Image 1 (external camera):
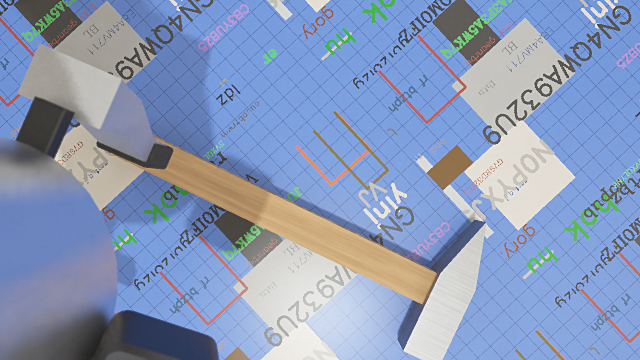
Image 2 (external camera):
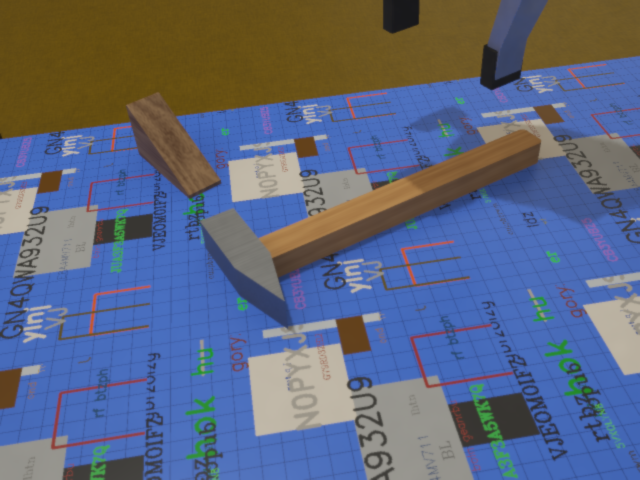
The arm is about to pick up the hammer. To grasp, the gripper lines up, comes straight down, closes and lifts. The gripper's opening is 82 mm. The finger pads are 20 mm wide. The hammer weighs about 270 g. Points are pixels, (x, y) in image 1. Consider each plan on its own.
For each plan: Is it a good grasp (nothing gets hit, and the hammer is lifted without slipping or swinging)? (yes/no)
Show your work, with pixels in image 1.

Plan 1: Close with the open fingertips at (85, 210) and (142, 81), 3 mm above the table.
Way in: clear.
The fingers overlap it by 13 mm from their tips.
Width at the pads: 18 mm
Once gripped, the pads press on it head-on.
Weight: about 270 g
Center of mass: (418, 287), 190 mm horizontally from the middle of where it's gripped
That's more twist than the pads can resist.
Answer: no

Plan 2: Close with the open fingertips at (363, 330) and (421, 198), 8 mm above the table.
Way in: clear.
The fingers overlap it by 8 mm from their tips.
Width at the pads: 19 mm
Once gripped, the pads press on it head-on.
Weight: about 270 g
Center of mass: (418, 287), 19 mm horizontally from the middle of where it's gripped
The pads can hold that.
Answer: yes

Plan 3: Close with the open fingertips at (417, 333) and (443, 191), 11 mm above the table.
Way in: a finger hits the hammer at (403, 350).
Answer: no

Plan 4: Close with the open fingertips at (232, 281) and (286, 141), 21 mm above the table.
Way in: clear.
Between the pads: nothing. They close 5 mm short of it.
Answer: no
